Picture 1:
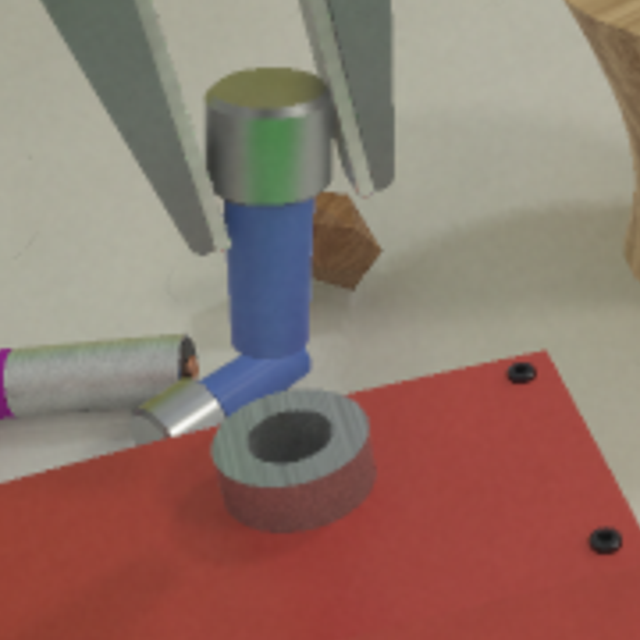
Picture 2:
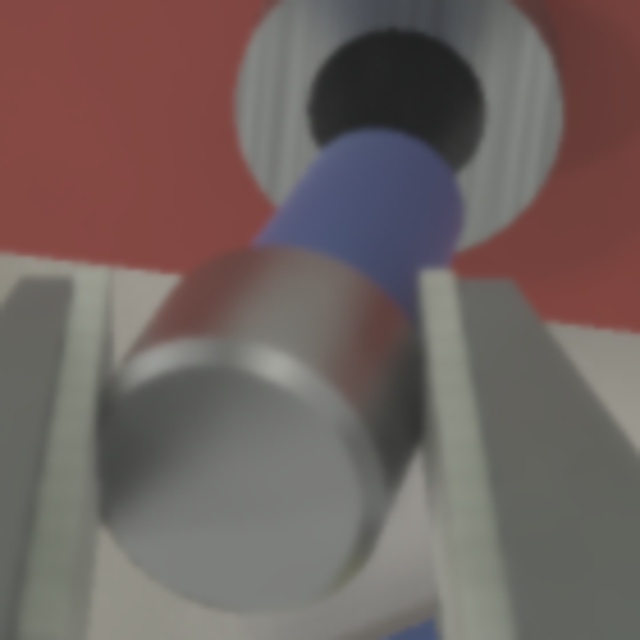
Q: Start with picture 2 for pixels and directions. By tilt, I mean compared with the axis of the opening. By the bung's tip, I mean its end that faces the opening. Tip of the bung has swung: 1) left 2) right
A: 2
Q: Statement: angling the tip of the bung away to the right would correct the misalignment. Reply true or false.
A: false
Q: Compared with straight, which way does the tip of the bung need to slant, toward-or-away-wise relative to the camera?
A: Away from the camera
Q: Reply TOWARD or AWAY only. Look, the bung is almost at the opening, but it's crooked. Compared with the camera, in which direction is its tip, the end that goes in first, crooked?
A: TOWARD
